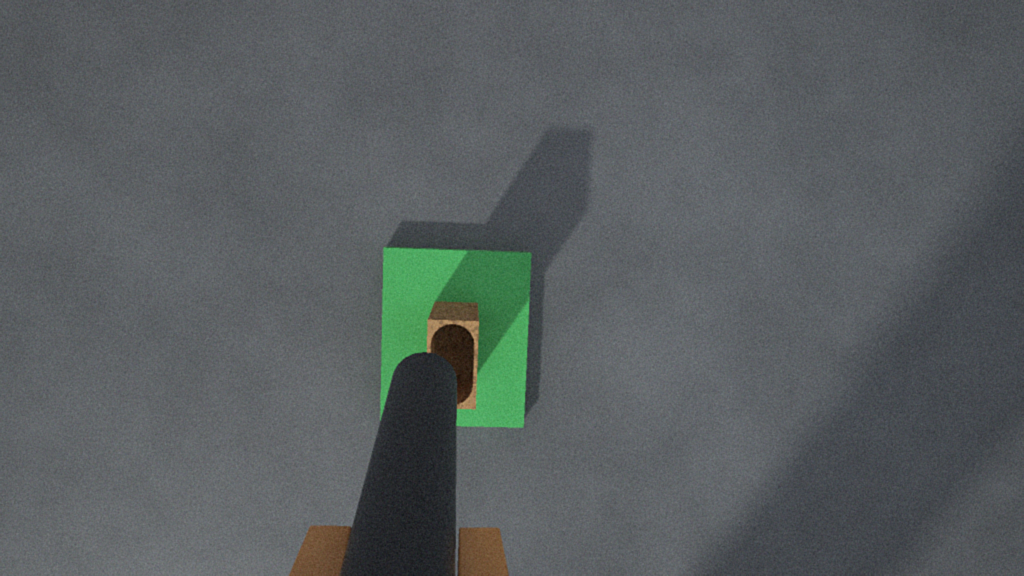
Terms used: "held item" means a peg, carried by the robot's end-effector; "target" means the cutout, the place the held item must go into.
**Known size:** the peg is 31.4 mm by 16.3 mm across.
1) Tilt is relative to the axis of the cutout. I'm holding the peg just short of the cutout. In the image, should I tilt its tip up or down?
Down
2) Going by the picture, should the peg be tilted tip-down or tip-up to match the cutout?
tip-down
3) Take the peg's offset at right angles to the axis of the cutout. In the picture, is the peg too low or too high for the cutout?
It's too high in the picture.
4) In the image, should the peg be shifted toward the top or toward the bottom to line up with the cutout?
Toward the bottom
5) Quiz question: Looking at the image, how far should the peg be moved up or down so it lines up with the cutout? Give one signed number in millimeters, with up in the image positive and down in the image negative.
-8.7 mm
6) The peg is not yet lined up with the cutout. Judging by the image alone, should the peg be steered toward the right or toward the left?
Toward the right
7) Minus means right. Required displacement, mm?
-4.5 mm
